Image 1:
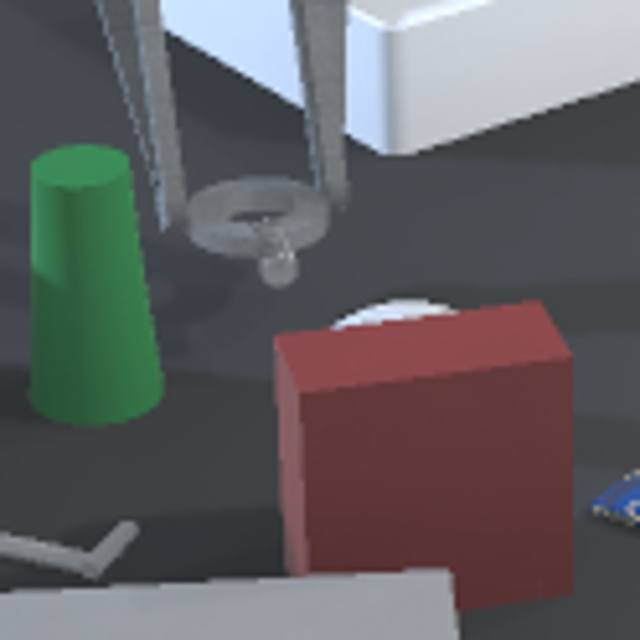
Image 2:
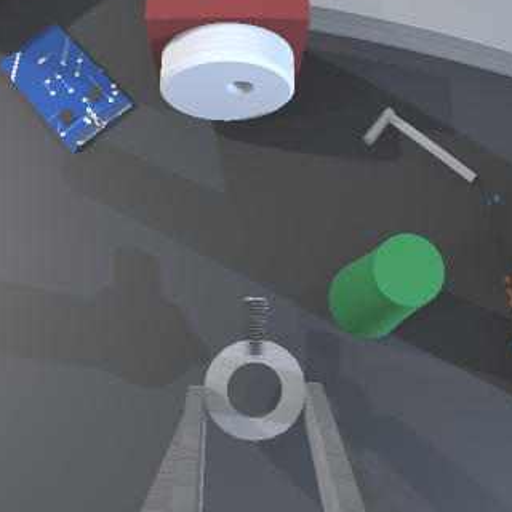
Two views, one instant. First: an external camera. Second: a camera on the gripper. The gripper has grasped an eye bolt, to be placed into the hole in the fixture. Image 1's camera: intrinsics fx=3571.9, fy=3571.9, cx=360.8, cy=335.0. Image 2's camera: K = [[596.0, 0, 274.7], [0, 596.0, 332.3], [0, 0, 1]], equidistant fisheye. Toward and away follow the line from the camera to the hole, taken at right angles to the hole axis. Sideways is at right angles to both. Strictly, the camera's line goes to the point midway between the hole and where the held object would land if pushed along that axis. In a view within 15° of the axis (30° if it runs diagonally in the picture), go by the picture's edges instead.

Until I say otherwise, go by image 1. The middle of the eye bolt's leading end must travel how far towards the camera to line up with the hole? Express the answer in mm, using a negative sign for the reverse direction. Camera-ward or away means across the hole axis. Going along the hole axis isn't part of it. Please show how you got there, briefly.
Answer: Image 1: tip at (280, 270), hole at (372, 387)
Image 2: tip at (255, 299), hole at (240, 87)
Let g be the gap along the axis, d the offset away from image 1's camera, and s the offset to the right in image 1
s ≈ -7.0 mm
In image 1 it looks 30.4 mm out along the axis: 0.51 g - 0.86 d - 0.01 s = 30.4
In image 2 it looks 64.8 mm out along the axis: 0.87 g + 0.46 d - 0.17 s = 64.8
Solving: g = 69.9 mm, d = 6.2 mm
Answer: 6.2
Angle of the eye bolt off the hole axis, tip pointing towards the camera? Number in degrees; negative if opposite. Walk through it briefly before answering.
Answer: Tip at (280, 270)
30 mm back along its center line: (255, 213)
If it were straight, that would be at (252, 211)
The difference has a component of 3.4 px further from the camera
At about 4.09 px/mm, that's 3.4 / 4.09 = 0.8 mm
Its back end leans asin(0.8 / 30) = 2° that way, so its tip points nearer to the camera
Answer: 2
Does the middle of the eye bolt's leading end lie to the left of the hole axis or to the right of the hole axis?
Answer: Left
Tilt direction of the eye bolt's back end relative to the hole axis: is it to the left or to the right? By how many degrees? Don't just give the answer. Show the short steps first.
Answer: Tip at (280, 270)
30 mm back along its center line: (255, 213)
If it were straight, that would be at (252, 211)
The difference has a component of 1.3 px to the right
At about 4.6 px/mm, that's 1.3 / 4.6 = 0.3 mm
Its back end leans asin(0.3 / 30) = 1° that way, so its tip points to the left
Answer: Right, 1 deg
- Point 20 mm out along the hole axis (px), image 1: (350, 340)
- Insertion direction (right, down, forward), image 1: [0.22, 0.45, -0.87]
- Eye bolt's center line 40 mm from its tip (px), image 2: (254, 427)
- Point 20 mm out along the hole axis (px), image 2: (240, 141)
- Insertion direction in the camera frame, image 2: [-0.02, -1.00, 0.10]
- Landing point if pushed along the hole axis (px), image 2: (253, 98)
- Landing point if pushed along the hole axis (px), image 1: (350, 427)
